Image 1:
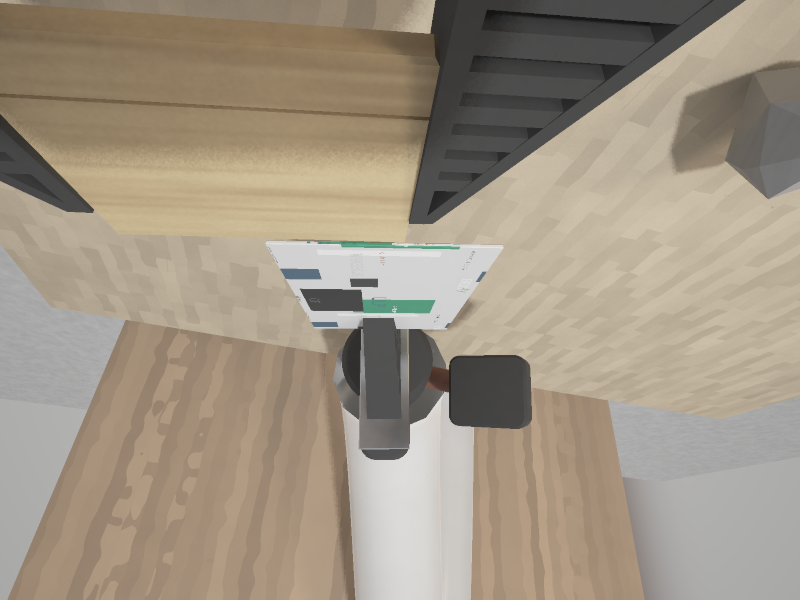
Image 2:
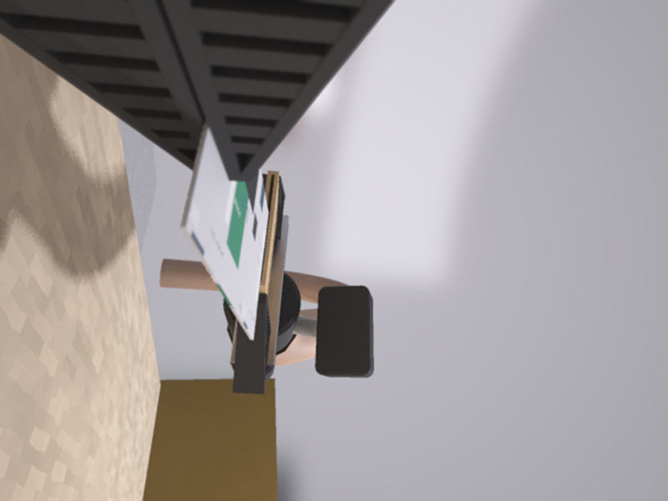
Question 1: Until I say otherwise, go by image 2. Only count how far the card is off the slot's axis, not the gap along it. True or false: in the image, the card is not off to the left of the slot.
False

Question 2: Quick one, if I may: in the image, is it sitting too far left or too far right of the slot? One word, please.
left

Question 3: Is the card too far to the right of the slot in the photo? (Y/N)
N

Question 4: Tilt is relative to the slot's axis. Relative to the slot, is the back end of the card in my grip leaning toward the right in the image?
No

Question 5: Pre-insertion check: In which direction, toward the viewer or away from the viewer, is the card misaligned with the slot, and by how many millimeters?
Toward the viewer, 25 mm
